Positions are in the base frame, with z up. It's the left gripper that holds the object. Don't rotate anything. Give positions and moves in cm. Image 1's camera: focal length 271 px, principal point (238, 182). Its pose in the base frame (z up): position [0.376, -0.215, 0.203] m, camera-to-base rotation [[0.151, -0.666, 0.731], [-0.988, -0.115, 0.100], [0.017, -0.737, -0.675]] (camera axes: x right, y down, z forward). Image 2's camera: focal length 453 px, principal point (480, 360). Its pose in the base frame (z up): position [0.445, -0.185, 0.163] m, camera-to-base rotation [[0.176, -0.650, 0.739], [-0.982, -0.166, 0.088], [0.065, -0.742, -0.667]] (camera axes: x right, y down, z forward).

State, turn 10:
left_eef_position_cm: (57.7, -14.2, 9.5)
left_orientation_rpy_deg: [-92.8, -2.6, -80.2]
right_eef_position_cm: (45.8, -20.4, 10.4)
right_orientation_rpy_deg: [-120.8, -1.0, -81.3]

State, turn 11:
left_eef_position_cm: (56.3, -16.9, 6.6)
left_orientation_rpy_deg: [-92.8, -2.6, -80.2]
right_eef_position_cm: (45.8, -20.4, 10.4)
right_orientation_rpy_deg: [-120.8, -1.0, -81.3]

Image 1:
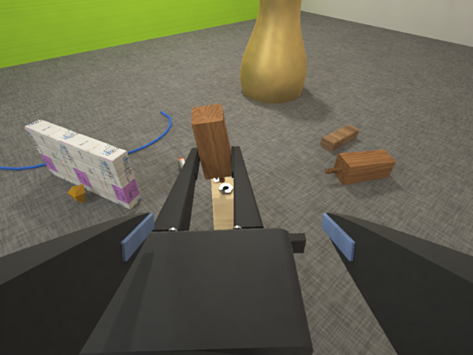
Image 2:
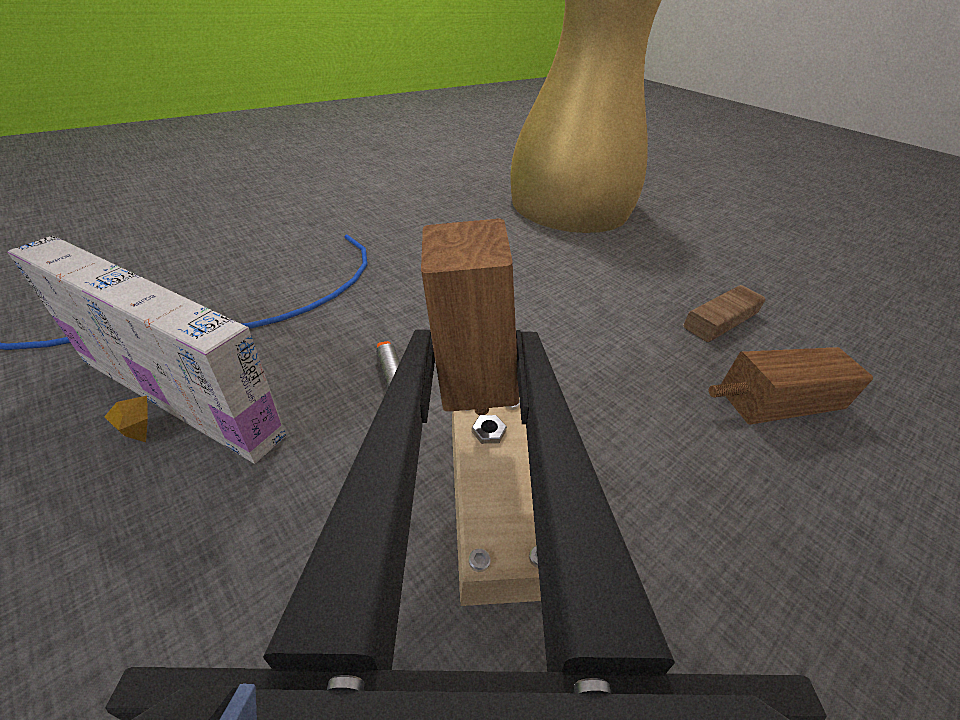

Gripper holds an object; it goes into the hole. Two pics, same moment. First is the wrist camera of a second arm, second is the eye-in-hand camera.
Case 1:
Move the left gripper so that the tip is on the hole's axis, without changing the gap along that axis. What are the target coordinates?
(56.1, -17.3, 6.6)

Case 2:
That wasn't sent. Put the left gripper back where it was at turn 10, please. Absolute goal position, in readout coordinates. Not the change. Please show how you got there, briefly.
Now at (56.3, -16.9, 6.6)
Move by (1.4, 2.7, 2.9)
x: 56.3 + 1.4 = 57.7
y: -16.9 + 2.7 = -14.2
z: 6.6 + 2.9 = 9.5
So: (57.7, -14.2, 9.5)
